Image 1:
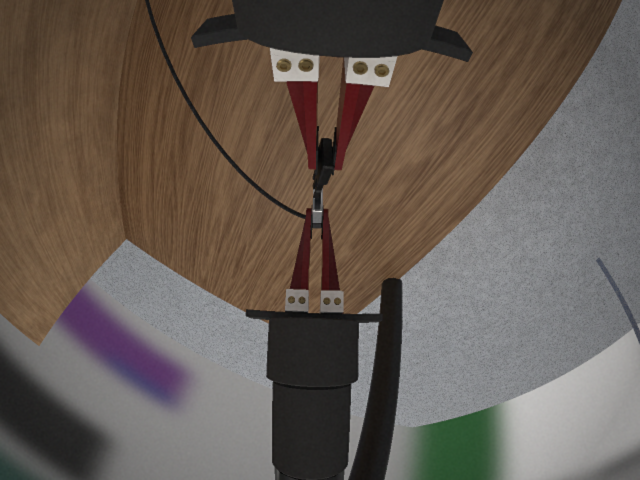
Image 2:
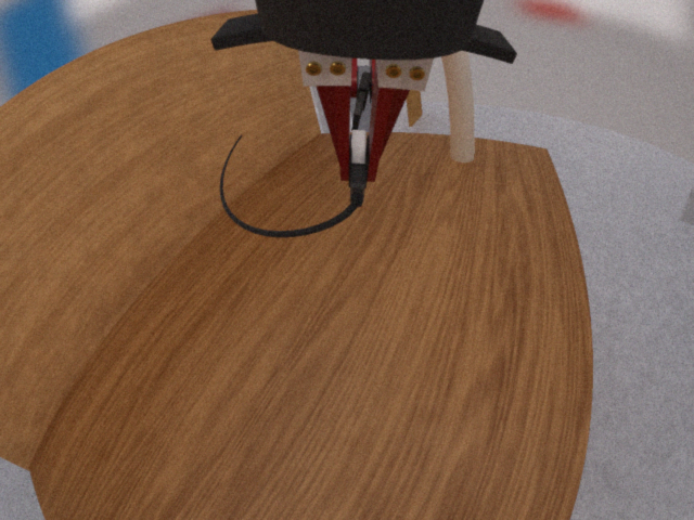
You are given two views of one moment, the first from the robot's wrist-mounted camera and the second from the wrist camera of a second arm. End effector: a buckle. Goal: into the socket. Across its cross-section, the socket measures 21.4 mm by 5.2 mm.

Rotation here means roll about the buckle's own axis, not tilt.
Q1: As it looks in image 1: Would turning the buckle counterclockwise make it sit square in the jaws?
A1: no
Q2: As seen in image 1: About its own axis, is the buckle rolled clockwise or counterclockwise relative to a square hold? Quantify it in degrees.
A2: counterclockwise, 4°
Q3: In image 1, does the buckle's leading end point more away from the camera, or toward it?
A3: away
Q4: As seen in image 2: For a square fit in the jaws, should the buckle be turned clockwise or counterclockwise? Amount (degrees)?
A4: counterclockwise, 4°
